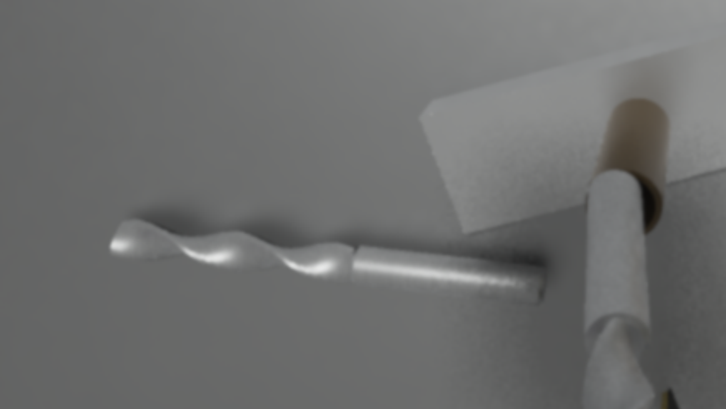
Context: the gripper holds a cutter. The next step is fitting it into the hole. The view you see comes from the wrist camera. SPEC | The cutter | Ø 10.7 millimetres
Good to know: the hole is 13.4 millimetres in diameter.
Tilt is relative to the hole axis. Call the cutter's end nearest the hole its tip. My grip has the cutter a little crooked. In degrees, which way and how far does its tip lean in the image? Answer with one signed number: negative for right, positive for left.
6°

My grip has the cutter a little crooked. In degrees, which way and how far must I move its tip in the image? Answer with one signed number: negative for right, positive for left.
-6°

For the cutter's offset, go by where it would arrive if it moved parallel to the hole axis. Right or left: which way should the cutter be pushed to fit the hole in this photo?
It should be pushed to the right.

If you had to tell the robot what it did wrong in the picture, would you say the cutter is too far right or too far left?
I'd say it's too far left.

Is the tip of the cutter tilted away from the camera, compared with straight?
No

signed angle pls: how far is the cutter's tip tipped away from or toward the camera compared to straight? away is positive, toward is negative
-5°

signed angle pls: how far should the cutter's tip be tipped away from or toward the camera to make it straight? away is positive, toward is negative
+5°

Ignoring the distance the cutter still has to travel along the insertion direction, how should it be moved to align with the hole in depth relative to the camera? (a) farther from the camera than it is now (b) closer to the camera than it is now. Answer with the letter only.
a

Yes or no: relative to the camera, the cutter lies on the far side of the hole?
No

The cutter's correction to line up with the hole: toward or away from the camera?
Away
